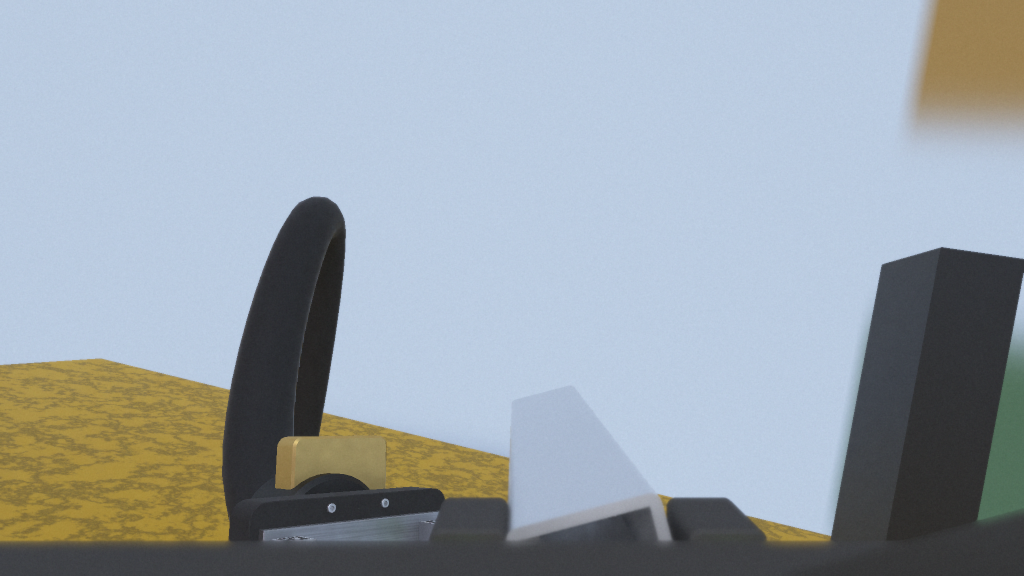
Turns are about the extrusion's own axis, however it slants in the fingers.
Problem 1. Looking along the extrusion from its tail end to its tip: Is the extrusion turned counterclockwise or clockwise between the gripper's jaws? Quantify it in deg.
counterclockwise, 15°
